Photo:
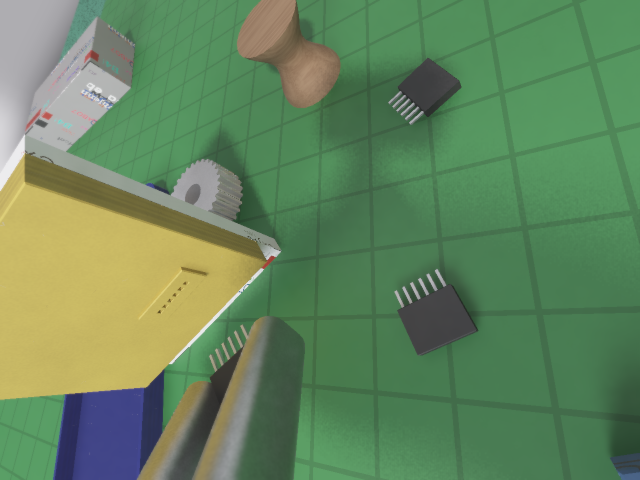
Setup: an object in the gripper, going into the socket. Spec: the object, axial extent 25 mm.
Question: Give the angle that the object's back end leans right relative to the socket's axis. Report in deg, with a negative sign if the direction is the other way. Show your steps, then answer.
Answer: Leading end at (226, 340)
10 mm back along its center line: (237, 364)
If it were straight, that would be at (236, 364)
The difference has a component of 0.9 px right
At about 3.1 px/mm, that's 0.9 / 3.1 = 0.3 mm
Its back end leans asin(0.3 / 10) = 2° that way, so its leading end points left
Answer: 2
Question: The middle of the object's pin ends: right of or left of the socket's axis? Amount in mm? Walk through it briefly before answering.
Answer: Leading end at (226, 340), socket at (173, 297)
Gap along the axis ≈ 27.7 mm
Pushed straight in, it lands at (203, 283)
Its miss has a component of 34.1 px right
Scale that way ≈ 2.7 px/mm
Offset = 34.1 / 2.7 = 12.6 mm
Answer: Right, 12.6 mm
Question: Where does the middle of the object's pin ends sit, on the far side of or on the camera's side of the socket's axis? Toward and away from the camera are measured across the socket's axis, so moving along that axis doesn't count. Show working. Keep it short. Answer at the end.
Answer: Leading end at (226, 340), socket at (173, 297)
Gap along the axis ≈ 27.7 mm
Pushed straight in, it lands at (203, 283)
Its miss has a component of 3.4 px towards the camera
Scale that way ≈ 1.49 px/mm
Offset = 3.4 / 1.49 = 2.3 mm
Answer: Camera's side
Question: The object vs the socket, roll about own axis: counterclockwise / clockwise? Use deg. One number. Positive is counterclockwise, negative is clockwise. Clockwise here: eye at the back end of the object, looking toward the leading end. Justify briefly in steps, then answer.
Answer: Across its leading end, its midline runs from (210, 355) to (243, 324)
Matched to the socket, that would run from (210, 355) to (242, 324)
So it's rolled about 1° clockwise
Answer: -1
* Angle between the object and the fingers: 47°
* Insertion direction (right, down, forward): [-0.49, -0.67, 0.56]
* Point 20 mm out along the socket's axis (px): (186, 340)
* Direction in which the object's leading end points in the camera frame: [-0.51, -0.69, 0.51]
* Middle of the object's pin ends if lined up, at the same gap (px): (192, 358)
